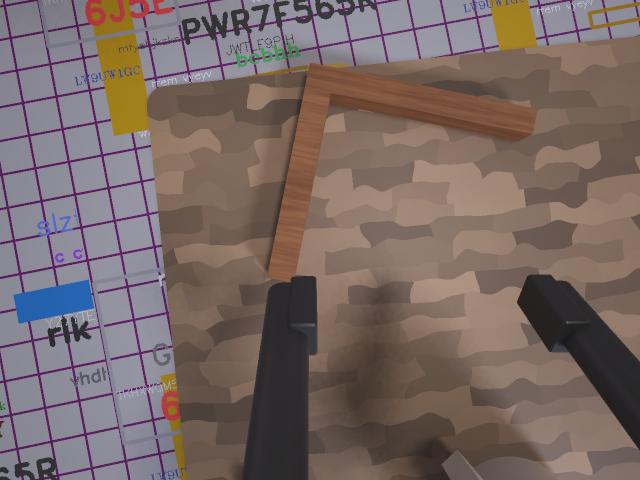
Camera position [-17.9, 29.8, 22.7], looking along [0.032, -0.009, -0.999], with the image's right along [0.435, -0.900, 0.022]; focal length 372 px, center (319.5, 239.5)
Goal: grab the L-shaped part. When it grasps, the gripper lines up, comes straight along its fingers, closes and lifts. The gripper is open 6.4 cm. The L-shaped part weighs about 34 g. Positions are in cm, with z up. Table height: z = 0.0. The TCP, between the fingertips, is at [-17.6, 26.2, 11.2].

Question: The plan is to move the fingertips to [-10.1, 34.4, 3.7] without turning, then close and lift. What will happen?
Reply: The fingers miss it, and close on air.

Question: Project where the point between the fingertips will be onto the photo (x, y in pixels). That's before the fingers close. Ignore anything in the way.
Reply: [297, 74]

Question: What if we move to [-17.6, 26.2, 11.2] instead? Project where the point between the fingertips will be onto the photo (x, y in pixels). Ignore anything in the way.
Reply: [419, 290]

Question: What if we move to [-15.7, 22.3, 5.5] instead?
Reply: [476, 274]
